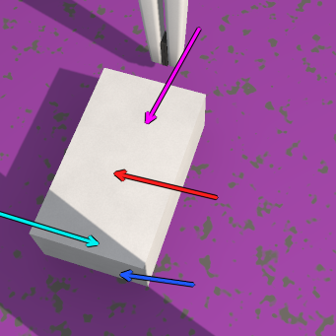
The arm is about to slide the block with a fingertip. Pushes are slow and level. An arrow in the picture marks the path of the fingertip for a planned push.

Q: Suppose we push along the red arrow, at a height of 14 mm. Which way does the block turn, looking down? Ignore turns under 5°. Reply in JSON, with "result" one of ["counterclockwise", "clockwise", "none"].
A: {"result": "none"}

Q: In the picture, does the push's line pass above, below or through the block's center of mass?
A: Through it

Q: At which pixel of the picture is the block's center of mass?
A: (125, 174)

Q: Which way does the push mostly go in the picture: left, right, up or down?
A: left

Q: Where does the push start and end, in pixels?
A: From (216, 197) to (116, 173)
